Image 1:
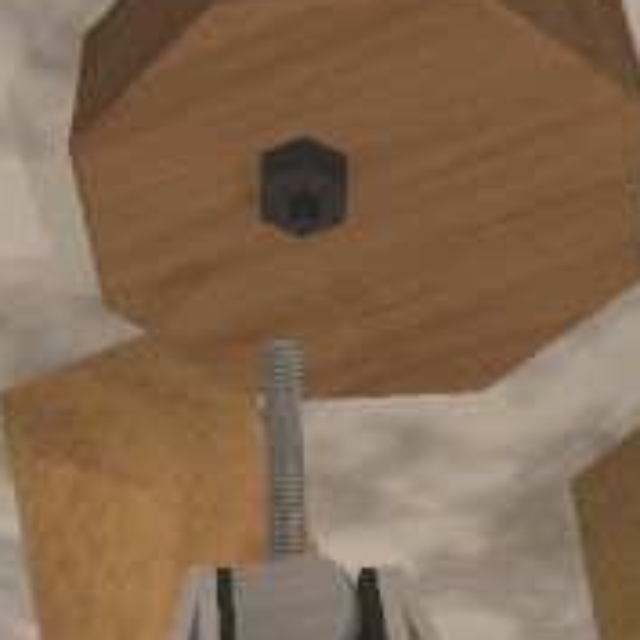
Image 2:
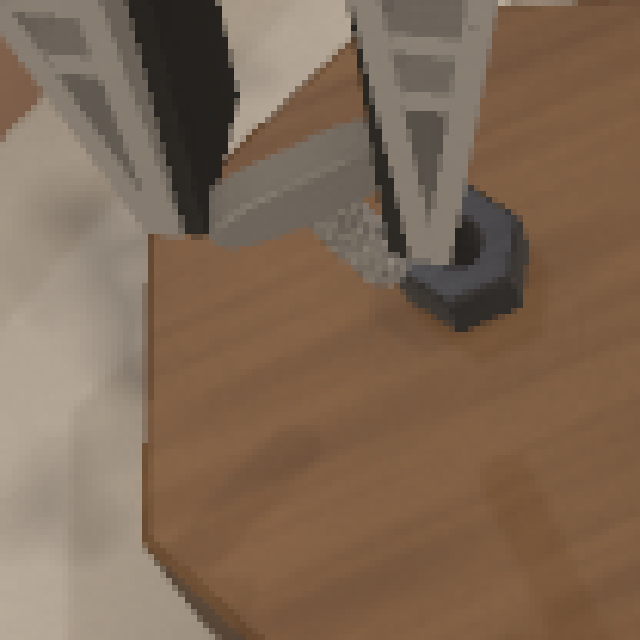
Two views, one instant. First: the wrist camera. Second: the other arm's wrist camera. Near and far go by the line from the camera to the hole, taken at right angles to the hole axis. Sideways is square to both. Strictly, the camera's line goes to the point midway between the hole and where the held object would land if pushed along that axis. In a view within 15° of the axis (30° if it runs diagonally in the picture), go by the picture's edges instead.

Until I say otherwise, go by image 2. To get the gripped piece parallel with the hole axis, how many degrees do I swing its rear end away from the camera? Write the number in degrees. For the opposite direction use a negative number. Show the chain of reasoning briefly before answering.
Tip at (383, 261)
30 mm back along its center line: (298, 175)
If it were straight, that would be at (298, 71)
The difference has a component of 90.8 px nearer to the camera
At about 14.01 px/mm, that's 90.8 / 14.01 = 6.5 mm
Its rear end leans asin(6.5 / 30) = 13° that way, so its tip points further from the camera
=> 13

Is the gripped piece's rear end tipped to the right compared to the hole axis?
No

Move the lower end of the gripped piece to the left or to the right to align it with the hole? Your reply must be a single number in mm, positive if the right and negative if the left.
5.6

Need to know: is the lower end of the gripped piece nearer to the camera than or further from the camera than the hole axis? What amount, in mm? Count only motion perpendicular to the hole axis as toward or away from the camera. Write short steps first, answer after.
Image 2: tip at (383, 261), hole at (456, 242)
Image 1: tip at (281, 348), hole at (303, 207)
Let g be the gap along the axis, d the offset away from image 2's camera, and s the offset to the right in image 2
s ≈ -5.6 mm
In image 2 it looks 0.5 mm out along the axis: 0.44 g + 0.9 d + 0.02 s = 0.5
In image 1 it looks 14.7 mm out along the axis: 0.7 g - 0.65 d - 0.3 s = 14.7
Solving: g = 13.2 mm, d = -5.8 mm
=> Nearer, 5.8 mm
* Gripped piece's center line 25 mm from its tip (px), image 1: (287, 589)
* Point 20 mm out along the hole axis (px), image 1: (307, 350)
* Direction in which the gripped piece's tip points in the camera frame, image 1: [0.02, -0.77, 0.64]
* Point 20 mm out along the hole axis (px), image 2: (410, 126)
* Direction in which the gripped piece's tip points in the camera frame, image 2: [0.00, 0.02, 1.00]
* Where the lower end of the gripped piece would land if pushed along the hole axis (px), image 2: (415, 332)
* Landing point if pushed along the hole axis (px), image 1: (280, 256)

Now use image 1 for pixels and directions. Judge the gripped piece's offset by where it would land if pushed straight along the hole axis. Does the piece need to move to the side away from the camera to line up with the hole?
No

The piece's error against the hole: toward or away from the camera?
Away

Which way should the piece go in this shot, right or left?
It should go right.

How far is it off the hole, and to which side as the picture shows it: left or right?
2.6 mm to the left
